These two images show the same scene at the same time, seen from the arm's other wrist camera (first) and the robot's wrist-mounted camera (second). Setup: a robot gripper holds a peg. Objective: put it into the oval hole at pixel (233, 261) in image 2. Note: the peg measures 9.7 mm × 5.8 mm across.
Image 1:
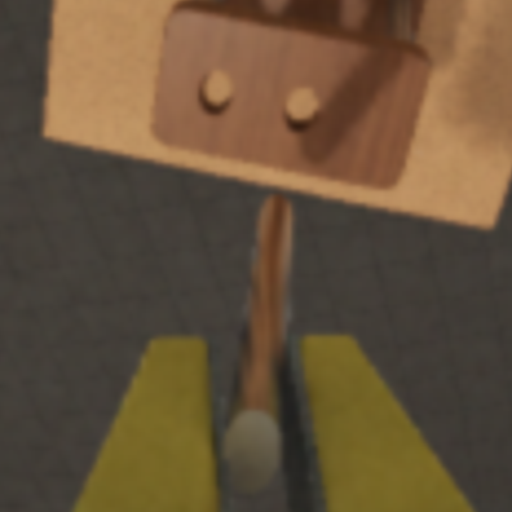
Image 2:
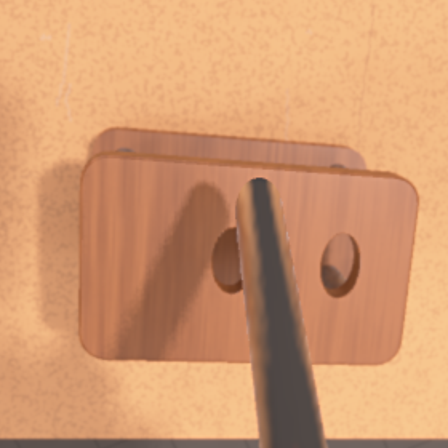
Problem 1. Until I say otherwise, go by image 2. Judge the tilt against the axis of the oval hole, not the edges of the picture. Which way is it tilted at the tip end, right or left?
right

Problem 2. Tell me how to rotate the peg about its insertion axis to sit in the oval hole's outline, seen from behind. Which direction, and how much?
Clockwise, 6 degrees

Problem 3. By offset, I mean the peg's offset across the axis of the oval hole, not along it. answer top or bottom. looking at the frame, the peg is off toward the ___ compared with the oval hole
top

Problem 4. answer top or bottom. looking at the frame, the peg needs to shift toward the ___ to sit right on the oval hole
bottom

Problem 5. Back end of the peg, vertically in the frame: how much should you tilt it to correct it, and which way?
21°, up

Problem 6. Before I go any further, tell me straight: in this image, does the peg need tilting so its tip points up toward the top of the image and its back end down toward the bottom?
No

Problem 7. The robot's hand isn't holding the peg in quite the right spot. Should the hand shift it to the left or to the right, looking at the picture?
It should shift it to the left.
